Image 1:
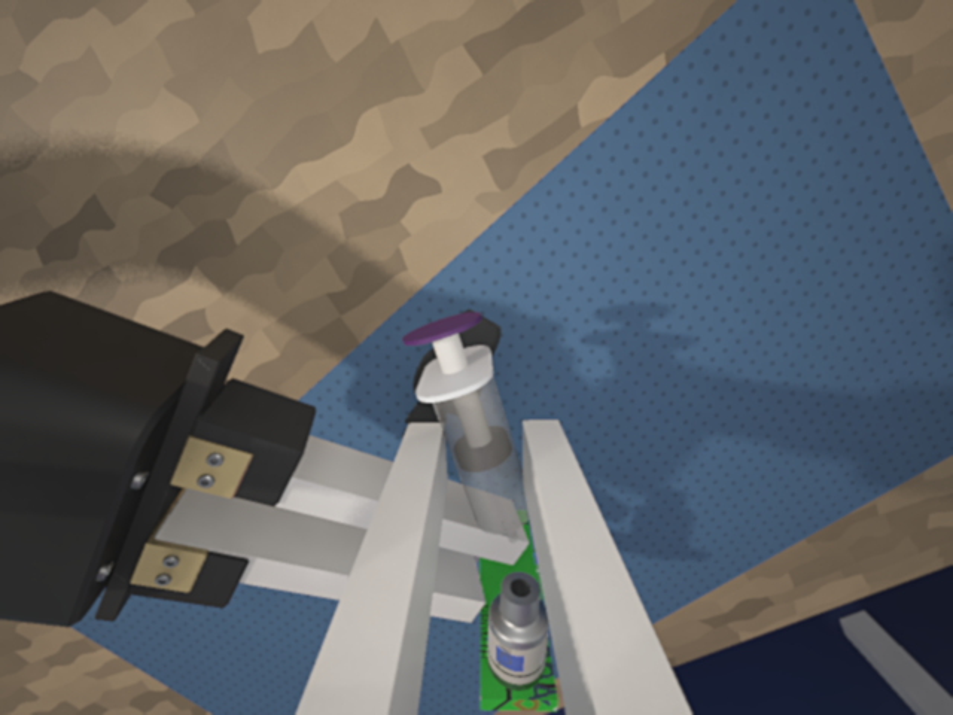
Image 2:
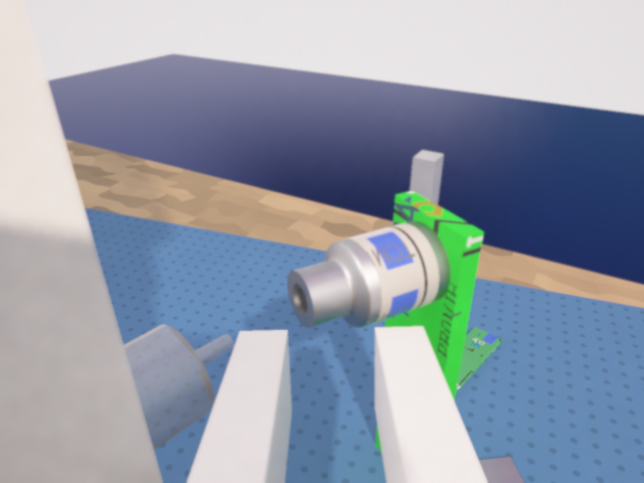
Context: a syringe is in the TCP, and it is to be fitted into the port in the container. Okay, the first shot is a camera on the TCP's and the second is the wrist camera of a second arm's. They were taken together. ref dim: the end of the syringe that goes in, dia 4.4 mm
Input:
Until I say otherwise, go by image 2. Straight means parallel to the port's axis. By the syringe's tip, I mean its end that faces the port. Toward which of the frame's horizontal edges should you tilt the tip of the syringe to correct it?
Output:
Toward the bottom edge

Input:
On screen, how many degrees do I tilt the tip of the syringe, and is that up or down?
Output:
12°, down

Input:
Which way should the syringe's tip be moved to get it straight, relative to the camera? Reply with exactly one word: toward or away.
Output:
toward

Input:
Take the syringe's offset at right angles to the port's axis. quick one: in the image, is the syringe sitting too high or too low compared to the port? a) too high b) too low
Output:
b

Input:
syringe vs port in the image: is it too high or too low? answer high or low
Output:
low
